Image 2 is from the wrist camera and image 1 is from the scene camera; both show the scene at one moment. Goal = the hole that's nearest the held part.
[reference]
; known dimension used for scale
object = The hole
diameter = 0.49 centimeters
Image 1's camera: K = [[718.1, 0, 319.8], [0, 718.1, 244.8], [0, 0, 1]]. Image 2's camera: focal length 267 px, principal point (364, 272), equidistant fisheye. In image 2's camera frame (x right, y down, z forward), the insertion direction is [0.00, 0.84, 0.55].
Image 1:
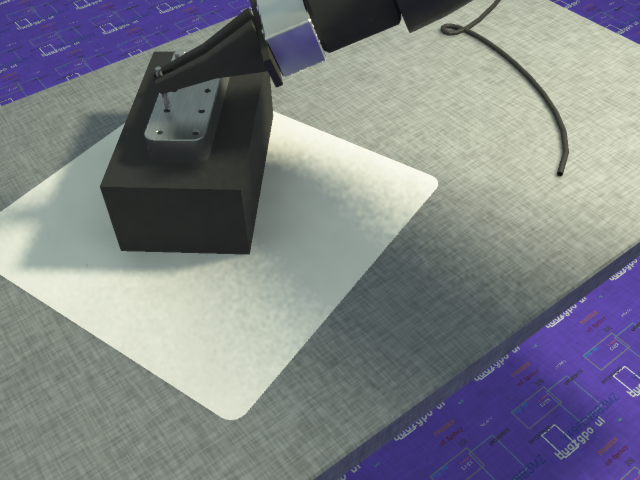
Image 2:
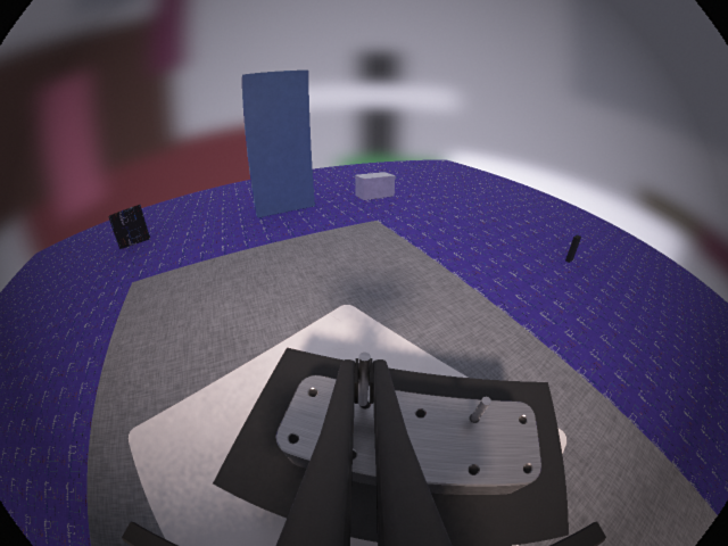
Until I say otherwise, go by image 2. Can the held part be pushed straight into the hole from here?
No. Tilt the held part's top 2 degrees toward the camera, pivoting on its tip. Shift the held part 1.3 mm right and 1.1 mm away from the camera. Then push it straight in.
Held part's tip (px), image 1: (167, 106)
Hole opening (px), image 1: (167, 110)
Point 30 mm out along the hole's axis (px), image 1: (160, 78)
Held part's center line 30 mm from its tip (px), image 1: (159, 73)
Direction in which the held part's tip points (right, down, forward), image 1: [0.06, 0.70, 0.71]
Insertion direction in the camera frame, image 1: [0.02, 0.69, 0.73]
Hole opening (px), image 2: (365, 404)
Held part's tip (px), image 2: (362, 402)
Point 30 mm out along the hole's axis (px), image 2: (365, 369)
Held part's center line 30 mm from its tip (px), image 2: (364, 364)
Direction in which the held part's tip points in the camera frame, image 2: [-0.03, 0.86, 0.52]
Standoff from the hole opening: 4.2 mm
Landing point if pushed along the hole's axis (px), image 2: (362, 406)
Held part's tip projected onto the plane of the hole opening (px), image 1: (168, 111)
